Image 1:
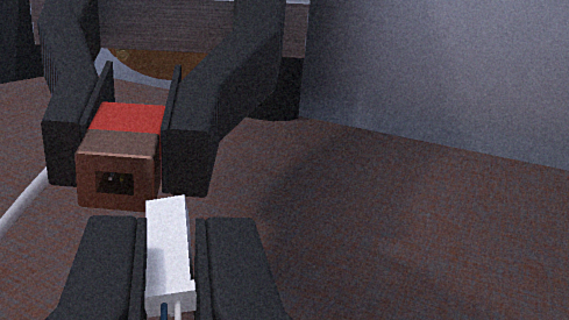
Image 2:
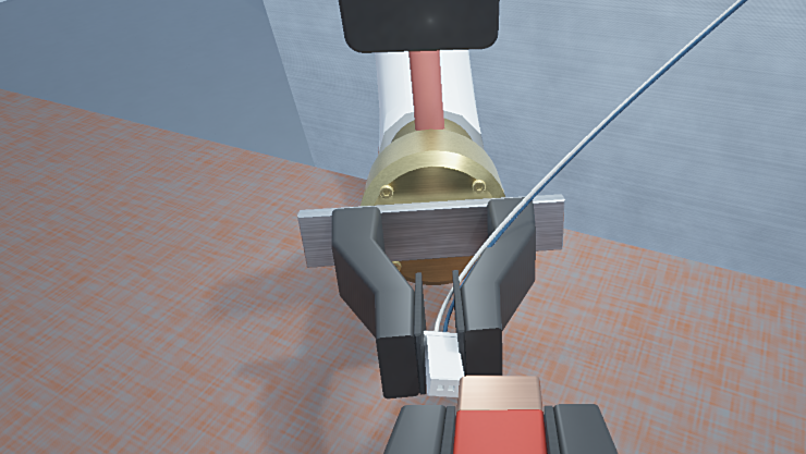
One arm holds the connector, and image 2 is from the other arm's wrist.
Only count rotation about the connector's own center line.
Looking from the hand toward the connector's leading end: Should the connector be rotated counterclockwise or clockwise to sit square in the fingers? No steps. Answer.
clockwise
